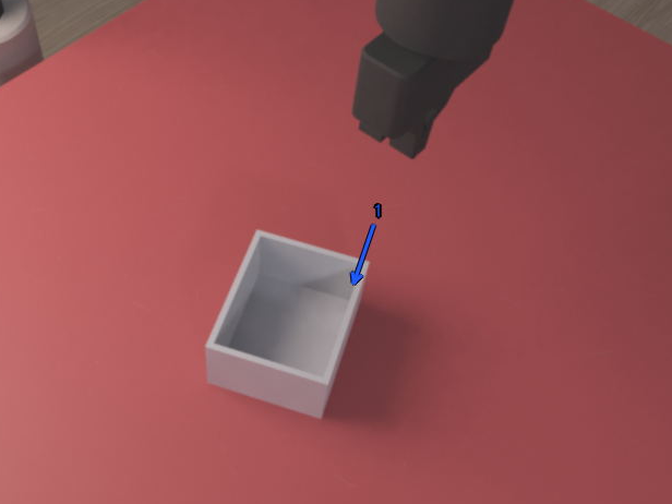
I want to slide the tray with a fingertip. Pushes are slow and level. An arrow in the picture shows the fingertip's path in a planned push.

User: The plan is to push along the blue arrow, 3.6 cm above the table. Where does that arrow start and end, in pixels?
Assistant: From [373, 225] to [353, 282]

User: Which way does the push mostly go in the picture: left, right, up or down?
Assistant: down

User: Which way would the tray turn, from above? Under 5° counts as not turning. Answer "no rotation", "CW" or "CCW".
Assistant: CW
